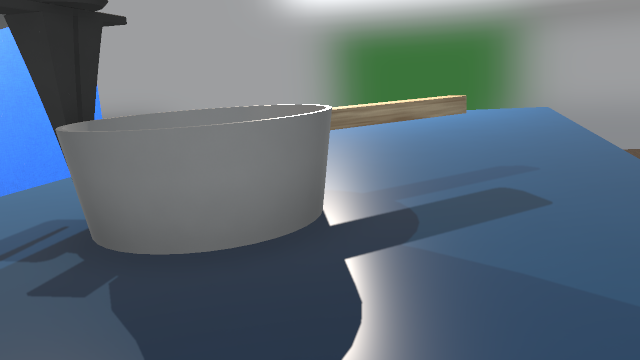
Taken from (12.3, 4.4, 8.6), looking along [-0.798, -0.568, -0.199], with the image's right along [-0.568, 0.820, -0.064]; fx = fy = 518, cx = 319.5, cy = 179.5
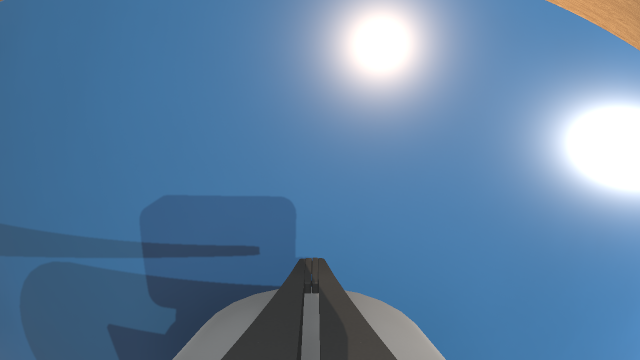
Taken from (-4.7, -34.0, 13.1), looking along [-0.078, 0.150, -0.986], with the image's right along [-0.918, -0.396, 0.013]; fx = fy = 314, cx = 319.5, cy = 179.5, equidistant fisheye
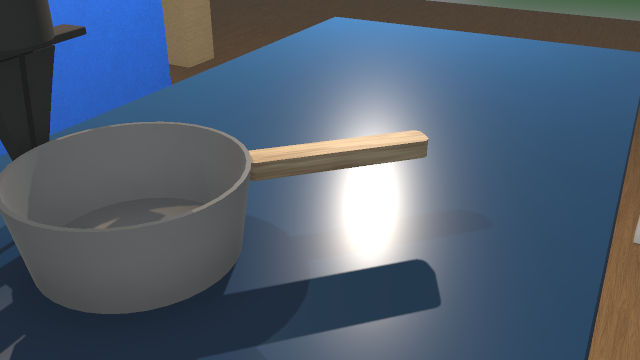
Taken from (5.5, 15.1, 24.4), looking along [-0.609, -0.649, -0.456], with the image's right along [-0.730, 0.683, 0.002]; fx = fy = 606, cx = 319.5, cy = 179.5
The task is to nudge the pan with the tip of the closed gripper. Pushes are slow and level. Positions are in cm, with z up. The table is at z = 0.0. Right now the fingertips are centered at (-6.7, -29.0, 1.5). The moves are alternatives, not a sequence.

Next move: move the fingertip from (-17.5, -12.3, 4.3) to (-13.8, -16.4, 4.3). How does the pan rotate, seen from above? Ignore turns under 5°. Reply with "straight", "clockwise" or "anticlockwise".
straight

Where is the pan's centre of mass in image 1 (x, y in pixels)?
(219, 178)

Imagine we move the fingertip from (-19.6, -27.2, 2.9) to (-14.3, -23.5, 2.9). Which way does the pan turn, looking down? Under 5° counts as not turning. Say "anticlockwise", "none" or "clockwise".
none

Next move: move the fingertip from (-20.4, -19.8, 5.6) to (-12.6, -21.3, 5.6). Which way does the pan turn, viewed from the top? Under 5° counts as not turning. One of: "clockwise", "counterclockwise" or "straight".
counterclockwise

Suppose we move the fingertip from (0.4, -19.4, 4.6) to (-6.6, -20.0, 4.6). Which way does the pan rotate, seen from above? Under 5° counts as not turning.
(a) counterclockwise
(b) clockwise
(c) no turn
c

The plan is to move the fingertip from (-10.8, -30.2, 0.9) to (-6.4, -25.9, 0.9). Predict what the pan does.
It slides, and turns counterclockwise by about 25° (seen from above).

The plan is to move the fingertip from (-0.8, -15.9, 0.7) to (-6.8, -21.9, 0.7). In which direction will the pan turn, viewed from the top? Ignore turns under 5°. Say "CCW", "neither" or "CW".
CW
